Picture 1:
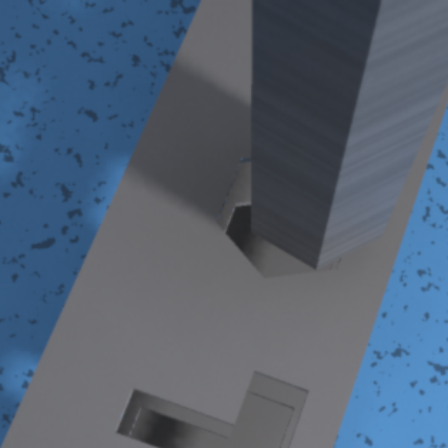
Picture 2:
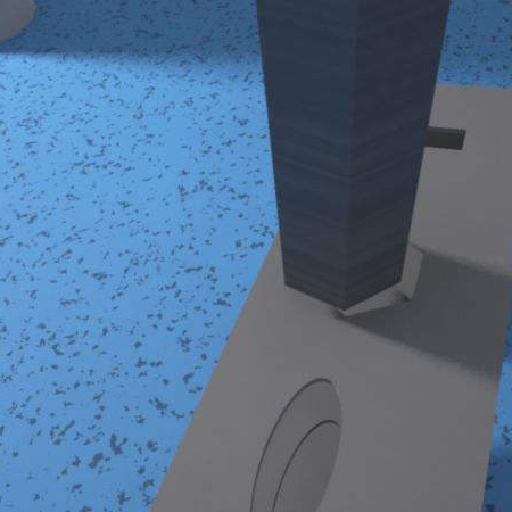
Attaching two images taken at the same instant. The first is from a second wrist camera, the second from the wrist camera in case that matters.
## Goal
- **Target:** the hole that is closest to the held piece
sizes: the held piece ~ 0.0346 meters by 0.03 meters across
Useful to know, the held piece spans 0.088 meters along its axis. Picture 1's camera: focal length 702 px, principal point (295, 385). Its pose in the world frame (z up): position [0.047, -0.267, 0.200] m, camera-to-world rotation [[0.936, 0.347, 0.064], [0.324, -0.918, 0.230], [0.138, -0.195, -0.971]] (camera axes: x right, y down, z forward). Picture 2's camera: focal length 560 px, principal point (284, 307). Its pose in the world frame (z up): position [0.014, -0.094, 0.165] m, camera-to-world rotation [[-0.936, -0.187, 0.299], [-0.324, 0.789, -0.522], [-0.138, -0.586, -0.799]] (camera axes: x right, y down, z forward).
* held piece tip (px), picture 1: (316, 200)
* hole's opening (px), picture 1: (289, 213)
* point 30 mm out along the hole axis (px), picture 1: (308, 147)
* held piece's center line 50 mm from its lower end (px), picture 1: (344, 54)
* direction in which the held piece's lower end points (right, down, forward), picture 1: [-0.06, 0.22, 0.97]
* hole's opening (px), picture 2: (362, 265)
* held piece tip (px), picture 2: (341, 257)
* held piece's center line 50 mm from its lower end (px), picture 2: (346, 92)
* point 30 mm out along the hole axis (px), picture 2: (359, 182)
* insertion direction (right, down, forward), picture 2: [0.14, 0.59, 0.80]
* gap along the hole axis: 5.3 mm
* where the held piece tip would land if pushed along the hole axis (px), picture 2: (342, 270)
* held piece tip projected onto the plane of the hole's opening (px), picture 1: (312, 210)

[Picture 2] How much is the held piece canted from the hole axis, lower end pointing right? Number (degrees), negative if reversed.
-4

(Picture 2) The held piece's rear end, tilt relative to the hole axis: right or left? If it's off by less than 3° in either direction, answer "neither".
right

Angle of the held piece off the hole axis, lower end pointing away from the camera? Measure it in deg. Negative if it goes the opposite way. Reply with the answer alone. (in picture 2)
1

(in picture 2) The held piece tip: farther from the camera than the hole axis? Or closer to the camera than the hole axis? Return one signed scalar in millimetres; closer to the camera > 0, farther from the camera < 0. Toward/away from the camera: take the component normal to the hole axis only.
1.3

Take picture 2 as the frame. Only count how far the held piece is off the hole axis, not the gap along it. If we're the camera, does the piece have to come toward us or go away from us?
away from us

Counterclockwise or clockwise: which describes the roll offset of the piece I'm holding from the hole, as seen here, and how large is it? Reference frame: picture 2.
Counterclockwise, 18°.

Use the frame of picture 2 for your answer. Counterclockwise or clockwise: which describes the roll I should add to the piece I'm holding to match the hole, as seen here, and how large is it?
Clockwise, 18°.
